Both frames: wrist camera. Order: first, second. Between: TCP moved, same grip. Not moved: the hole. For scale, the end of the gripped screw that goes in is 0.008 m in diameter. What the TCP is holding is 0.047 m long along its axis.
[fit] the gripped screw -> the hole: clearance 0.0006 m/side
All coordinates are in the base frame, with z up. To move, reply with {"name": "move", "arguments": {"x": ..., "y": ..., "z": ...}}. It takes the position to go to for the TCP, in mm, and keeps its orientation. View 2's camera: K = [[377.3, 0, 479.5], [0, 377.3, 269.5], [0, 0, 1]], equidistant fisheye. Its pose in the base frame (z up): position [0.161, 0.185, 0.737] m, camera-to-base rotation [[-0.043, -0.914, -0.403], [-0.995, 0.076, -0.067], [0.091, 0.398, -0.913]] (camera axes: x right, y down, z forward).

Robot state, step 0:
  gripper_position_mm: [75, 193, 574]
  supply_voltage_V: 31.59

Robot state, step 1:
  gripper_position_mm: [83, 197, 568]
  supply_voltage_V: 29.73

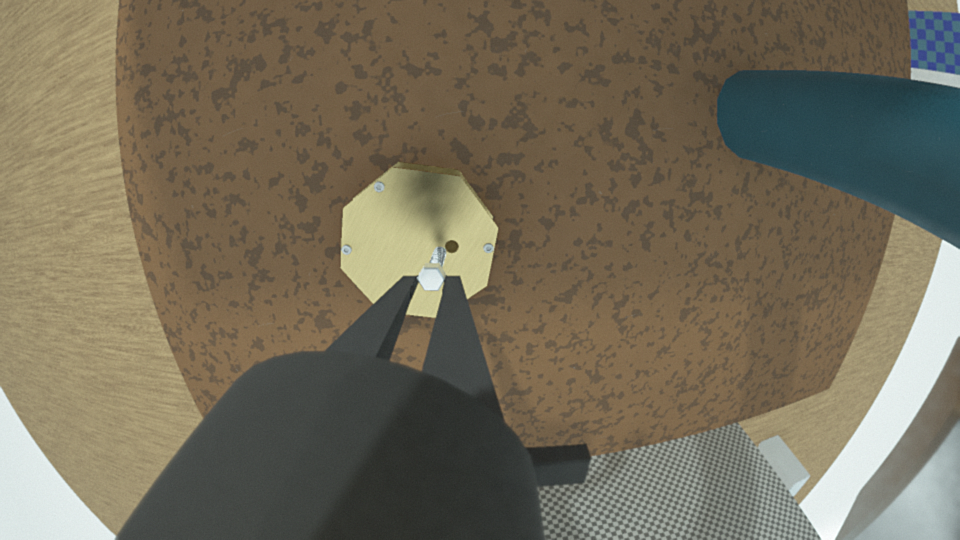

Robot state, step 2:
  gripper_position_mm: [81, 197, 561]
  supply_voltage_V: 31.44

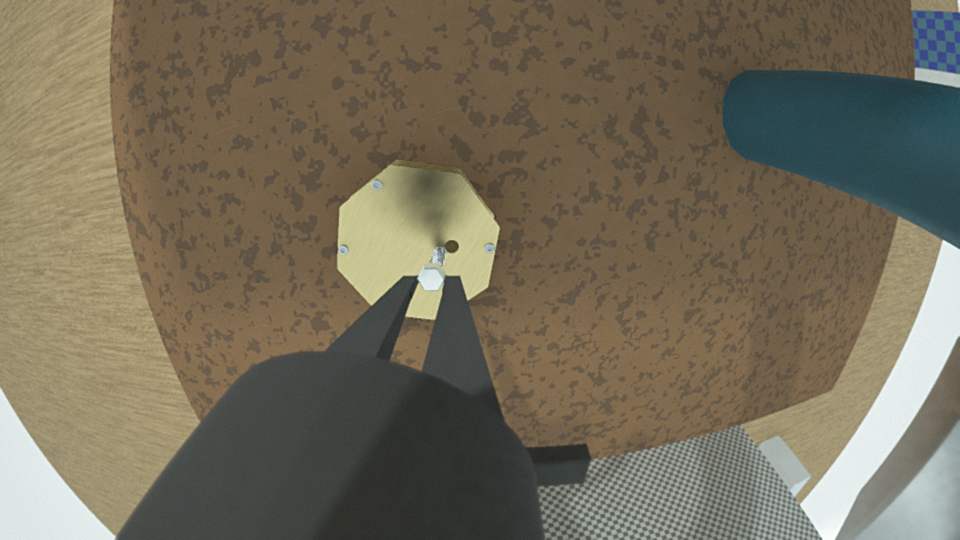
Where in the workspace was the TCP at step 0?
[75, 193, 574]
